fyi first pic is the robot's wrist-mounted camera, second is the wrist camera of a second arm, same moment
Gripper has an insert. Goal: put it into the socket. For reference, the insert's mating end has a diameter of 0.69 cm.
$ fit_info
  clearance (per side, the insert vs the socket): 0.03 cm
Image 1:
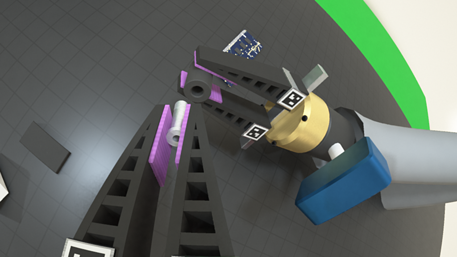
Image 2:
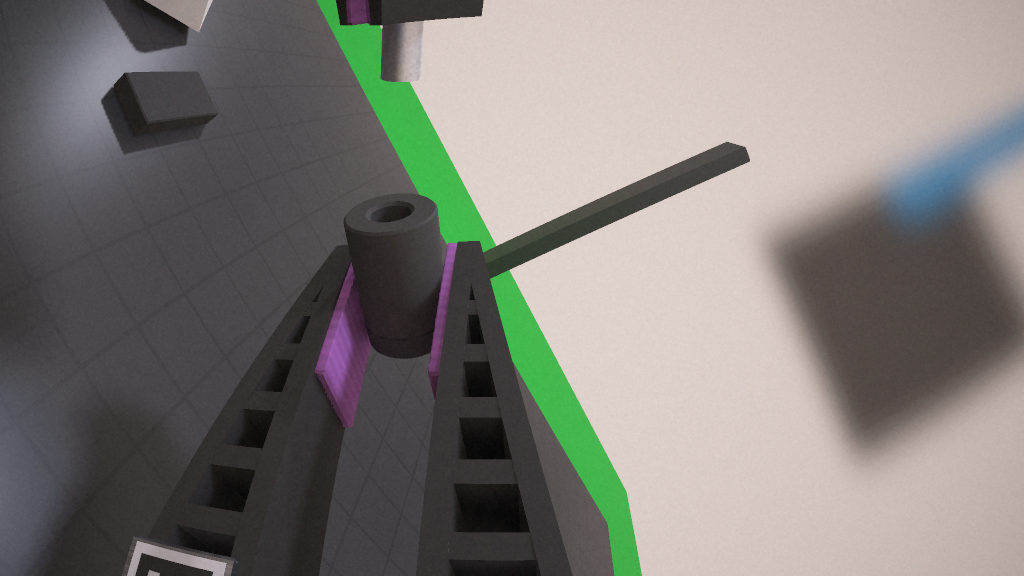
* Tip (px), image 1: [181, 106]
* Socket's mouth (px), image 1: [197, 91]
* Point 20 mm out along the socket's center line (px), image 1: [193, 114]
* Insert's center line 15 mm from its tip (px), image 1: [178, 125]
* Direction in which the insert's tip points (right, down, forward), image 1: [-0.09, -0.63, 0.77]
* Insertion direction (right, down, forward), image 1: [-0.01, -0.71, 0.71]
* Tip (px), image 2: [400, 78]
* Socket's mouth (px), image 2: [390, 211]
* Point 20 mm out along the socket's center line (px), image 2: [375, 97]
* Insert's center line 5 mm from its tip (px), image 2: [401, 49]
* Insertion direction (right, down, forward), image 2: [0.02, 0.83, 0.56]
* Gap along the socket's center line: 21.5 mm
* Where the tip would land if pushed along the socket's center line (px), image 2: [412, 192]
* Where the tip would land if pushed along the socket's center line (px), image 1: [187, 82]
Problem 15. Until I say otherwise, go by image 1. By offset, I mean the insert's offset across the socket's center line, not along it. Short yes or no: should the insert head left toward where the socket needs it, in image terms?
No
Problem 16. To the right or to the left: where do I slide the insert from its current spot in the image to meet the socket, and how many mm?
To the right, 6.6 mm
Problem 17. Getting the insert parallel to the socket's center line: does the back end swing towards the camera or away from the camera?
Away
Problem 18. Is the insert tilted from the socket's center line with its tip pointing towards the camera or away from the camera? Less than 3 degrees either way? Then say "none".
Away
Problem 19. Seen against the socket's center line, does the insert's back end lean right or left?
Right
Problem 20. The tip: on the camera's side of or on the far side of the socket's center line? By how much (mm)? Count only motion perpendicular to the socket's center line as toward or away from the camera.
5.0 mm to the camera's side
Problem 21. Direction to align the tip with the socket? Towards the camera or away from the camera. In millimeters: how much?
5.0 mm away
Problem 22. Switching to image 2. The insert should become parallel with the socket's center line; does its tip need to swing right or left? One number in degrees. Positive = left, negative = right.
-7
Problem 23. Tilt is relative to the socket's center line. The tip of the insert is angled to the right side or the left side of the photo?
It is angled to the left side.
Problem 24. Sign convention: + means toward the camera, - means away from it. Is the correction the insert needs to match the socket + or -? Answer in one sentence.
The correction is +.
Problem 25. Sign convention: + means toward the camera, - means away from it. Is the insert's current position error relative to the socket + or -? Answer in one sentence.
The error is -.
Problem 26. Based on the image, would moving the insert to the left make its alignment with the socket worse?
No
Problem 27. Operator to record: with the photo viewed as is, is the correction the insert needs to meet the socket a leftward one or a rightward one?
Leftward
